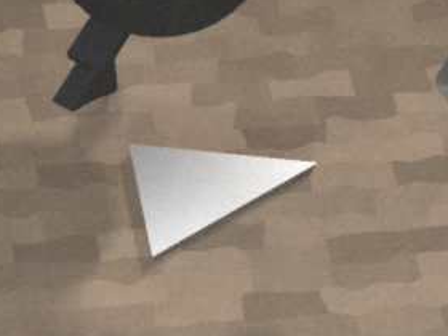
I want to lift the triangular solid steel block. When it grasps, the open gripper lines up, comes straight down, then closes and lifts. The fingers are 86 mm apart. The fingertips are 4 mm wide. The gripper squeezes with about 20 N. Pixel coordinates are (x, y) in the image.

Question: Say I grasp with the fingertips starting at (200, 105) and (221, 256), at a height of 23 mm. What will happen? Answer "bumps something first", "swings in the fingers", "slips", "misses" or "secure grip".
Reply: misses
